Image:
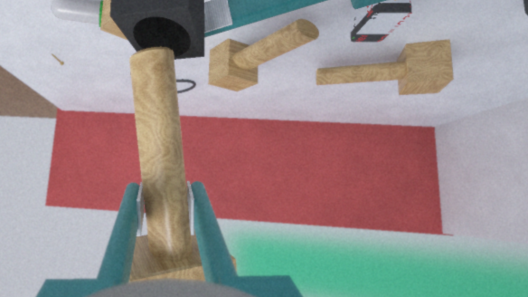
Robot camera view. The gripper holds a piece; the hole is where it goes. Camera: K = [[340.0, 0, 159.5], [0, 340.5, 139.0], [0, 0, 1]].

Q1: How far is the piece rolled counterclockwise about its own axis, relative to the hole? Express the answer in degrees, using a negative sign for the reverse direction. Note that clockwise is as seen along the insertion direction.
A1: -27.8
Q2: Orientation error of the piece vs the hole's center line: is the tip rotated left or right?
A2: left
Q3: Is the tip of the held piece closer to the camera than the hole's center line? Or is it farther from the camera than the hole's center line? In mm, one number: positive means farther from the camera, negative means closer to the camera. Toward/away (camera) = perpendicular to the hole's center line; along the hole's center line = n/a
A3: 7
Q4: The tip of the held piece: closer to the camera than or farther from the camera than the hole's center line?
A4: farther
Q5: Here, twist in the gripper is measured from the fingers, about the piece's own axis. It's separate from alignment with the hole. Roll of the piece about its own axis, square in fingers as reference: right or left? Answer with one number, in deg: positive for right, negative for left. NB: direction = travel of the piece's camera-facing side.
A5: 14.1
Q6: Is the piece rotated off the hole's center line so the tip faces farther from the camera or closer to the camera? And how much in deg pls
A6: closer, 15.4°
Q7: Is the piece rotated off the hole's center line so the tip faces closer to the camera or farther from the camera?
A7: closer
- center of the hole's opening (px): (162, 39)
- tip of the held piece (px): (150, 53)
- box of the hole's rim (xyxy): [133, 16, 190, 57]
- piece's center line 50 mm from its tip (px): (161, 160)
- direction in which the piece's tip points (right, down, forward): [-0.10, -0.99, -0.08]
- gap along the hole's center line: 4 mm
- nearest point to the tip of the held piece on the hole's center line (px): (162, 47)
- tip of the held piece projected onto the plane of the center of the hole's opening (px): (150, 45)
